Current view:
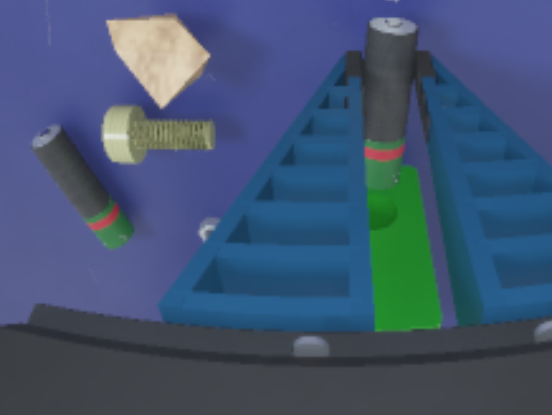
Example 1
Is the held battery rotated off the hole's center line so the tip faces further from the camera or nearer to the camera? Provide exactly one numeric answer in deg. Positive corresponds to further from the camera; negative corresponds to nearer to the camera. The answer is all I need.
-6

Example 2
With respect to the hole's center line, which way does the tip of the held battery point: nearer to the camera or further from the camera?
nearer

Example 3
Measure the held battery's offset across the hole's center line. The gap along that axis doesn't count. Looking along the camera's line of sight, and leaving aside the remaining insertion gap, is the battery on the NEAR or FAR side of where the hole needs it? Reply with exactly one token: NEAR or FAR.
FAR

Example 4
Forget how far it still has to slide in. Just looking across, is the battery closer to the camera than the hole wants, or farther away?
farther away

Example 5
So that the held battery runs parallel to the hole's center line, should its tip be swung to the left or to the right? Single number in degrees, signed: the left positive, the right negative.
-5
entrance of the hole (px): (371, 211)
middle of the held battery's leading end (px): (376, 177)
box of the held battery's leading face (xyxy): [353, 164, 399, 190]
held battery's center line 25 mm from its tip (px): (384, 105)
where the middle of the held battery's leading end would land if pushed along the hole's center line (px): (376, 203)
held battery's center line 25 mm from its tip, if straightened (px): (377, 110)
